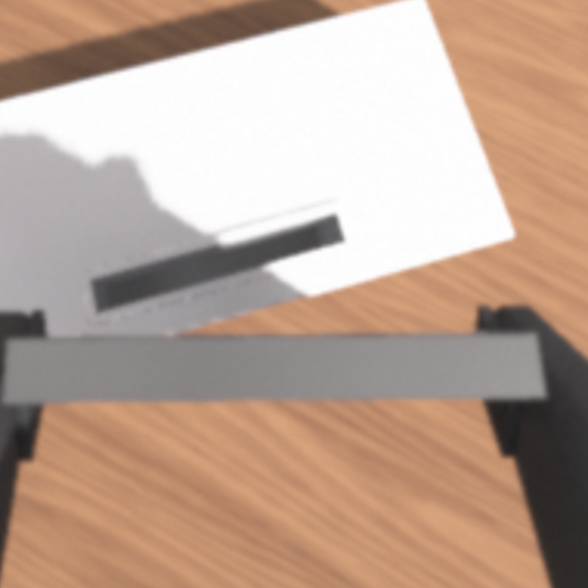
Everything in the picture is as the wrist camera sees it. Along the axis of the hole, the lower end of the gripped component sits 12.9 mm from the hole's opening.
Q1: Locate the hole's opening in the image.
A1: (220, 261)
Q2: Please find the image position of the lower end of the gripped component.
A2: (246, 351)
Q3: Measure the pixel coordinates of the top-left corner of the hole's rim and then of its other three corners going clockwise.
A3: (89, 279), (337, 210), (347, 242), (96, 313)
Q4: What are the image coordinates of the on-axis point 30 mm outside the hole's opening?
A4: (225, 252)
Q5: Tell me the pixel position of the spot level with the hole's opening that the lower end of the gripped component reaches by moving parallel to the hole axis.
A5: (242, 349)
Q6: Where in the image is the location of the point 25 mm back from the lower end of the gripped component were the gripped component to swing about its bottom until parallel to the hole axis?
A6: (254, 355)
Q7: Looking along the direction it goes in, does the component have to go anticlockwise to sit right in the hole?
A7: Yes
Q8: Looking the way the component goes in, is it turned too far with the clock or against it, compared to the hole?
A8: With it
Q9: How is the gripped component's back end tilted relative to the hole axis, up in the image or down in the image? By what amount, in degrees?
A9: 1° up
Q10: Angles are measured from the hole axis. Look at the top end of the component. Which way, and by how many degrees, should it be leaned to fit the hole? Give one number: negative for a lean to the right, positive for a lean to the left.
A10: -2°
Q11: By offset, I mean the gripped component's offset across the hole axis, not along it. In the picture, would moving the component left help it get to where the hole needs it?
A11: Yes
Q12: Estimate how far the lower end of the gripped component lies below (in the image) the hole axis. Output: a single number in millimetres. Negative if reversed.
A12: 18
